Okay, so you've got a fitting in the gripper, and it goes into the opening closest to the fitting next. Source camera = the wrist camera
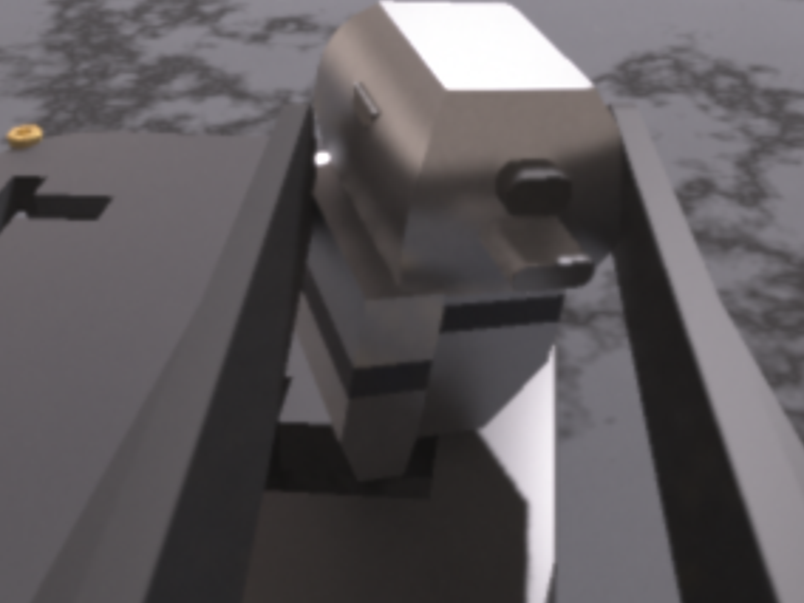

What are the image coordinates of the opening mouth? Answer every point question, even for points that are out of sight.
[312, 456]
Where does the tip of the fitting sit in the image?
[406, 417]
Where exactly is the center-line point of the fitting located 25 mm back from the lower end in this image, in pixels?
[441, 244]
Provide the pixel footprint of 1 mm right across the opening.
8.3
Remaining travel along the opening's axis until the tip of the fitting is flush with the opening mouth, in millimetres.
2 mm
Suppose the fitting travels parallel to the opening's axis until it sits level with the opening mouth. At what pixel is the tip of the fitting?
[406, 432]
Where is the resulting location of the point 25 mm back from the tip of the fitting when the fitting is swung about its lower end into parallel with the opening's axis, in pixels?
[403, 239]
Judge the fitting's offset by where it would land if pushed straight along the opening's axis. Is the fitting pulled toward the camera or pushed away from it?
pushed
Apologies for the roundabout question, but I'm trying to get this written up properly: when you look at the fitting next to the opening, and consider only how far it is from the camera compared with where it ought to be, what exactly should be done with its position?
Move it closer to the camera
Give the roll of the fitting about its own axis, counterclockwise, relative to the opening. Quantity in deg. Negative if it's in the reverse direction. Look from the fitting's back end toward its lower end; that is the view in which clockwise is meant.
26
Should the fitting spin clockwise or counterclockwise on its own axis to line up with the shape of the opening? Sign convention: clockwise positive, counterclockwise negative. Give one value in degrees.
26
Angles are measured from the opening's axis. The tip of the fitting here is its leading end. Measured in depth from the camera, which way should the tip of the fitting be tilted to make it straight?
Toward the camera
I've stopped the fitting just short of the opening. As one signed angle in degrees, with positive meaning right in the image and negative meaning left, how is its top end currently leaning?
10°
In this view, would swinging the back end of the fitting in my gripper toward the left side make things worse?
No
